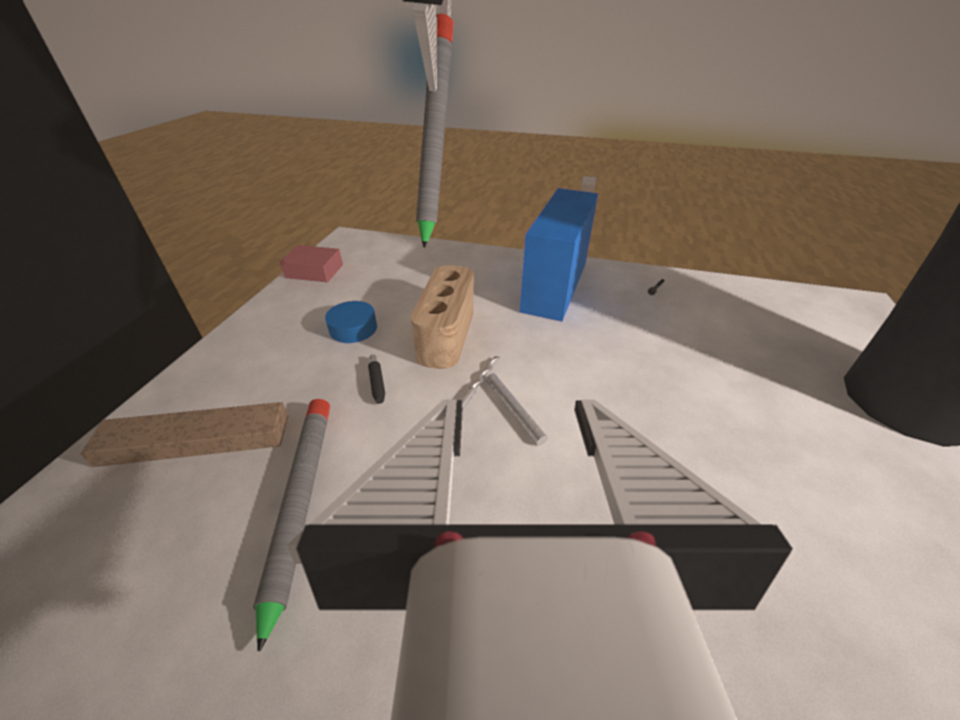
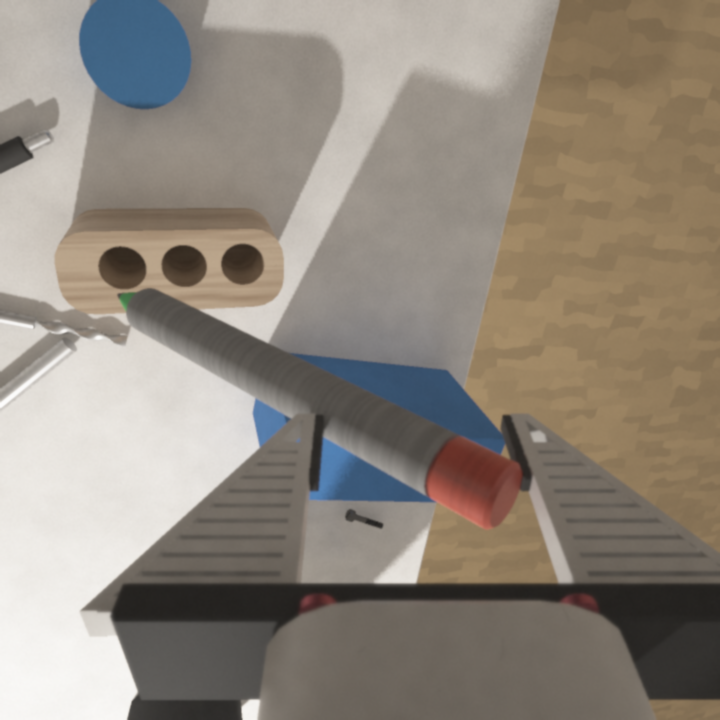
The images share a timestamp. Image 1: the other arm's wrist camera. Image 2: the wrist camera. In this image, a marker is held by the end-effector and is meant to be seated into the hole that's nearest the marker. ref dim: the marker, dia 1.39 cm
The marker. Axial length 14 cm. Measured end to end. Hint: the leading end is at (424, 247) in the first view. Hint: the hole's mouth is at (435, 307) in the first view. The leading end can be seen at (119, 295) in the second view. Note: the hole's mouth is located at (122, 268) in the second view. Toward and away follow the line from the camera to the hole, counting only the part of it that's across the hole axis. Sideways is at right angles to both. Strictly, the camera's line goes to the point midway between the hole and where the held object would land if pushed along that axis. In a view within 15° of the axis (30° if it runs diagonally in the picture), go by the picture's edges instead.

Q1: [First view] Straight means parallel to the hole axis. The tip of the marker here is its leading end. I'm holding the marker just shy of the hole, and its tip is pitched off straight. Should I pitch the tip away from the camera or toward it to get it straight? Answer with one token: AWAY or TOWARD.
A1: AWAY
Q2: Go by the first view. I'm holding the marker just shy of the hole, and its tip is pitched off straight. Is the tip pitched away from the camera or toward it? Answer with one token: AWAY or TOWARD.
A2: TOWARD
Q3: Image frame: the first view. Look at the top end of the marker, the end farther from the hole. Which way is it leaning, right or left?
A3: Right
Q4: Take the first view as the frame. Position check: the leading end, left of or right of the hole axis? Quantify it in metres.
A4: 0.0044 m left
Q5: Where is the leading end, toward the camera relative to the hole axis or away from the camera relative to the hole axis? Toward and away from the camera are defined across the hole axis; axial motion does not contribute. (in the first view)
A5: Away
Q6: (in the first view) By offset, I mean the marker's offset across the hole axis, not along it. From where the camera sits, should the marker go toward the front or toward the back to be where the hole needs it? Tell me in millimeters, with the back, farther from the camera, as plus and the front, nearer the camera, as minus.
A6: -4.5 mm
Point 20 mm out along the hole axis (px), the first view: (433, 283)
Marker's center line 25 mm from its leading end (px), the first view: (427, 209)
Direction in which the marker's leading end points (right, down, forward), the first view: [-0.10, 0.99, 0.14]
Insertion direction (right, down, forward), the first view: [0.00, 0.76, 0.66]
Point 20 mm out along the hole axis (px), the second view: (118, 285)
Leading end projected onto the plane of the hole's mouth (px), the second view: (129, 254)
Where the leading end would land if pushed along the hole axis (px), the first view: (429, 304)
